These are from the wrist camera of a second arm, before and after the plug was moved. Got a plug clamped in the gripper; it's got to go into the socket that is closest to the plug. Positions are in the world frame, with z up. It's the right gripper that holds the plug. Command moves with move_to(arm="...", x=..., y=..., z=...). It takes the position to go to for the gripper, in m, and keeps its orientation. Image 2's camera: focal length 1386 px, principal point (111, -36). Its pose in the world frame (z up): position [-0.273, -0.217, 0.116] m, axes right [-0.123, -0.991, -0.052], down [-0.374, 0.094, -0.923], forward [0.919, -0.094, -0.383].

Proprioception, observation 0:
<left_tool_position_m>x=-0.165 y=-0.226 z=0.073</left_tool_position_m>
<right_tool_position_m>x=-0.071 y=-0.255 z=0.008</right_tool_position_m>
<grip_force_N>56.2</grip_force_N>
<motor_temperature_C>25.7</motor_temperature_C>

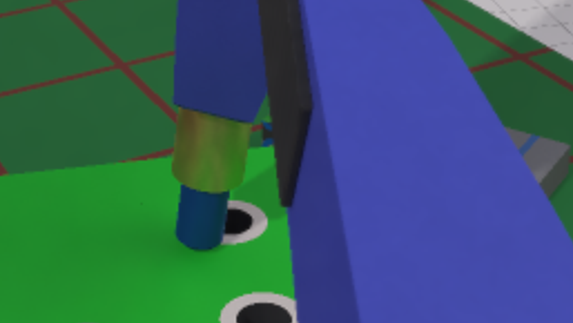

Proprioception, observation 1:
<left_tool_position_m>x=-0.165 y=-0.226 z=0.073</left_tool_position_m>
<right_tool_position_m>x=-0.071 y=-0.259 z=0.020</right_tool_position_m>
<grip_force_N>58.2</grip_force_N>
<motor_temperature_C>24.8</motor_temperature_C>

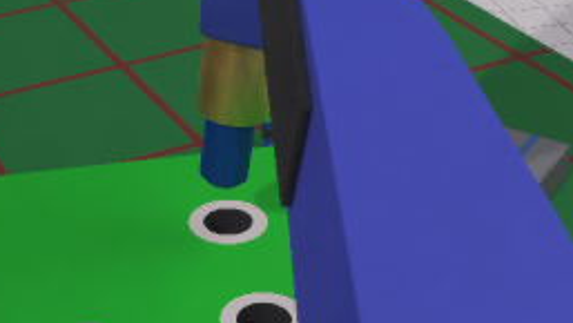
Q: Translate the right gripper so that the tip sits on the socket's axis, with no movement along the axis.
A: move_to(arm="right", x=-0.065, y=-0.261, z=0.020)

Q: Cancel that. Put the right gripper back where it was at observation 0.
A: move_to(arm="right", x=-0.071, y=-0.255, z=0.008)
